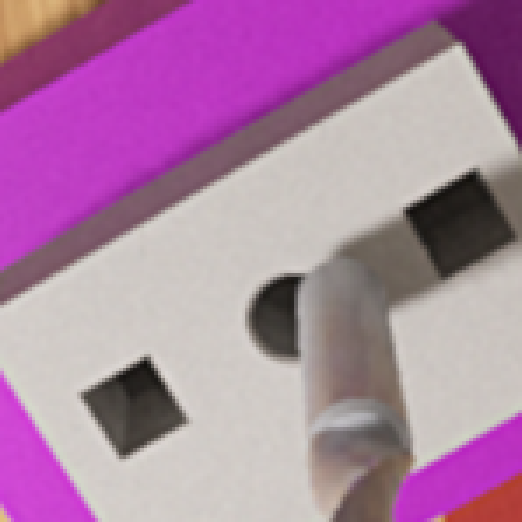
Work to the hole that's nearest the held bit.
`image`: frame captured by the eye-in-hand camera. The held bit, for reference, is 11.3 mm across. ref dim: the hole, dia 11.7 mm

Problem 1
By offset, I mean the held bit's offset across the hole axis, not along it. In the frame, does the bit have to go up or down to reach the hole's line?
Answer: It has to go down in the frame.
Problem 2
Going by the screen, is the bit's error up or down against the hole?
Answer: The error is up on the screen.
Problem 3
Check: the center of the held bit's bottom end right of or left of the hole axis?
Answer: right
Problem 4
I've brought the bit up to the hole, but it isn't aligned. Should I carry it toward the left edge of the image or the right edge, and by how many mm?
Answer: The left edge, 5.8 mm
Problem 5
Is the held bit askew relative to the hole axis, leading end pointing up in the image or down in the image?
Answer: up
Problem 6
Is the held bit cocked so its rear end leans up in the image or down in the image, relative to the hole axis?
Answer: down
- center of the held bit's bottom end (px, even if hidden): (341, 296)
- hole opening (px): (295, 317)
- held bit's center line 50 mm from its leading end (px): (361, 458)
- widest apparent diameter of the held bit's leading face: 70 px
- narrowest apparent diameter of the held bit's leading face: 65 px
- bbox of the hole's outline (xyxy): [251, 274, 339, 359]
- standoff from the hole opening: 2.8 mm
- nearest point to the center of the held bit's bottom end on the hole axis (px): (296, 323)
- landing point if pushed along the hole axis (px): (340, 291)
